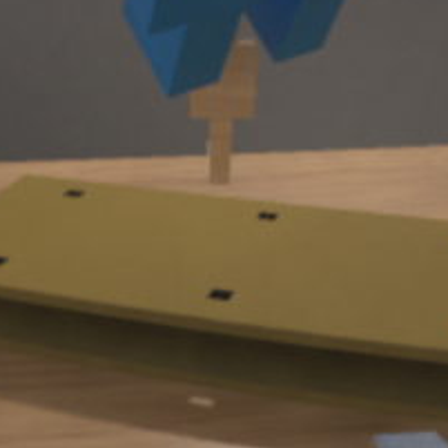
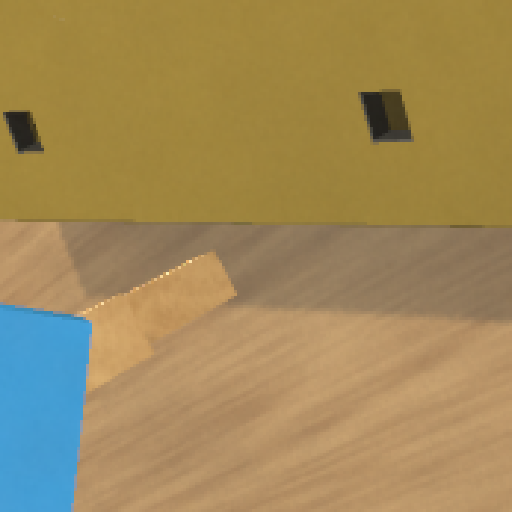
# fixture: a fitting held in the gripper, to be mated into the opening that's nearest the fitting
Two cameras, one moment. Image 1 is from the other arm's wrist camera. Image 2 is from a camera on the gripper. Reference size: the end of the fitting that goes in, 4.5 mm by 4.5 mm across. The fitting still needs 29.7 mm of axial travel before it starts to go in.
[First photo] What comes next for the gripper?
Swing the fitting's tail end 4° closer to the camera, pivoting on its leading end. Twist it 18° clockwise, as seen from its tail end. Move the fitting 1.0 mm right and 4.2 mm farther from the camera. Then push it straight in.

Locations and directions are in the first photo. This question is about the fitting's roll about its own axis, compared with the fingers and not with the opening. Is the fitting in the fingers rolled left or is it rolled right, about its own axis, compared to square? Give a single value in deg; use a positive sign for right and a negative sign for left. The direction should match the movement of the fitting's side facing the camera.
-23

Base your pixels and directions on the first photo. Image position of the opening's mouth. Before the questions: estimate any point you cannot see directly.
(220, 294)

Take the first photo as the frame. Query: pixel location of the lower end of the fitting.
(218, 182)

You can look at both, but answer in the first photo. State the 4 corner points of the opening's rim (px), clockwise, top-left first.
(212, 288), (233, 291), (228, 300), (206, 297)

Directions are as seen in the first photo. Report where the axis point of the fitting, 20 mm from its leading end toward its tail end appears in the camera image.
(221, 92)

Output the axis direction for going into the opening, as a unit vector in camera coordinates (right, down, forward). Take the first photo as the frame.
[0.02, 0.96, 0.29]

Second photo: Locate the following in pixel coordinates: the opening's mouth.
(386, 116)

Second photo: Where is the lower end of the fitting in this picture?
(211, 278)

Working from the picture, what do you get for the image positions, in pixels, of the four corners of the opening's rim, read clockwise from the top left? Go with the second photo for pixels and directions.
(360, 93), (399, 91), (411, 140), (373, 141)

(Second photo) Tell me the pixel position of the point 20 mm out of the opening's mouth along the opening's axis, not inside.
(264, 192)

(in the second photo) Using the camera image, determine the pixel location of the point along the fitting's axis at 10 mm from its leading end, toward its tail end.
(134, 320)

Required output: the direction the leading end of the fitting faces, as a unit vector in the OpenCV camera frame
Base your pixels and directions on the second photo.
[0.58, -0.43, 0.69]

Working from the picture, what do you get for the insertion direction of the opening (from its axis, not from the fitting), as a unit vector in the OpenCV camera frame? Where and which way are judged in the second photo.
[0.56, -0.49, 0.66]

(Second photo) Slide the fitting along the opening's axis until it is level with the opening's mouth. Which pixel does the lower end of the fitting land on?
(396, 156)

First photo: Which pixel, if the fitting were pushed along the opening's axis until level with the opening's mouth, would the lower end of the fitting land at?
(215, 302)

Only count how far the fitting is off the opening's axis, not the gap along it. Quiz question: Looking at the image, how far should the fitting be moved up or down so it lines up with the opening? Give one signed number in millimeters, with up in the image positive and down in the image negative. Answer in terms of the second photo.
+4.0 mm

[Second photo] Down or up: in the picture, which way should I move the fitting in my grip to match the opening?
up

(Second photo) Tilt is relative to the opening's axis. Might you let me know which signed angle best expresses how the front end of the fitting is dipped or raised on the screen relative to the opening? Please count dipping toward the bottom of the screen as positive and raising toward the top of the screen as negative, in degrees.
+3°
